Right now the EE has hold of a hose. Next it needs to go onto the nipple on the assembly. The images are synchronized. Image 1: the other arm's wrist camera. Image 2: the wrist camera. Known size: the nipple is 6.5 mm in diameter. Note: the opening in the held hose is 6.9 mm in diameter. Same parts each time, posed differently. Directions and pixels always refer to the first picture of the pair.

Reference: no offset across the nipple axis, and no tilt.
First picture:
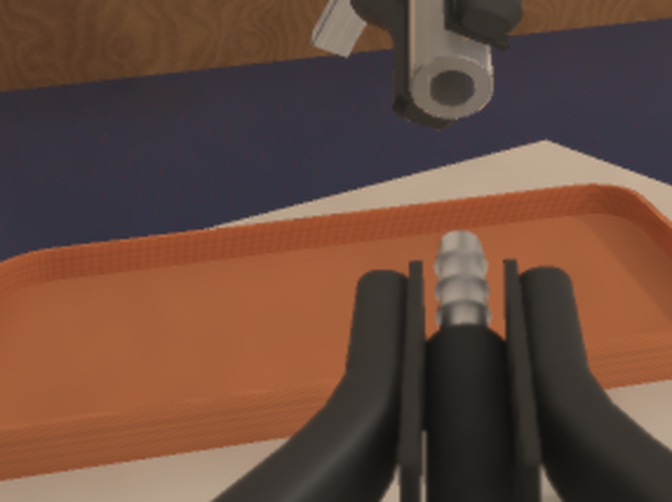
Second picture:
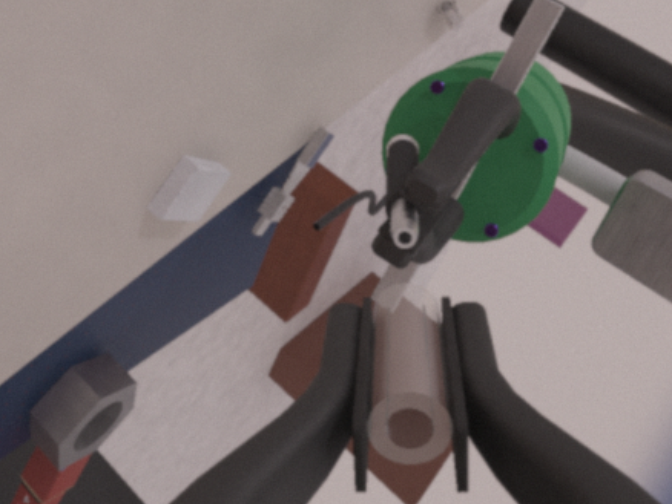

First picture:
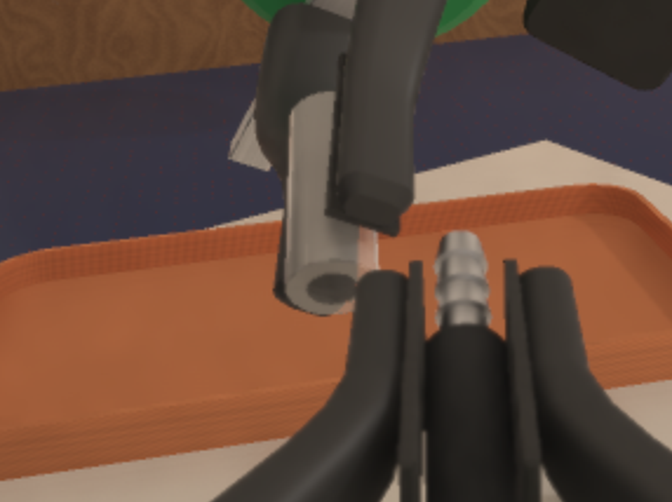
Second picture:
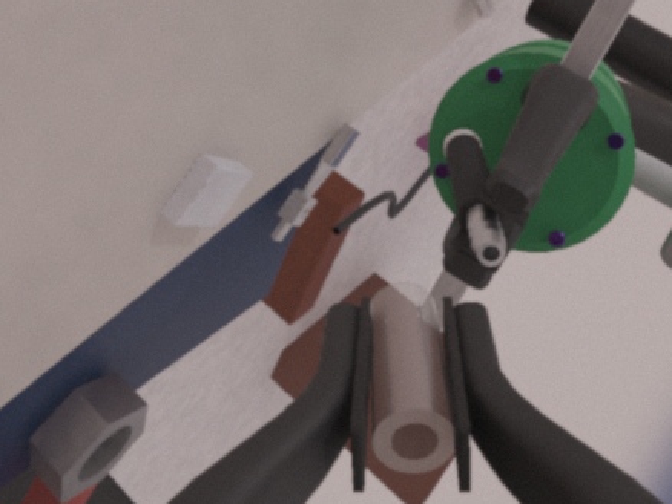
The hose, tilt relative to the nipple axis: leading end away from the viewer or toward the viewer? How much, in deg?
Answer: 5 degrees away

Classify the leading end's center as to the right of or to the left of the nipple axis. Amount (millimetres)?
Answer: 16.0 mm left

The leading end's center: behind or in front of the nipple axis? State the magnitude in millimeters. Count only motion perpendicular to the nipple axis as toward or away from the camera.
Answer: 10.8 mm behind
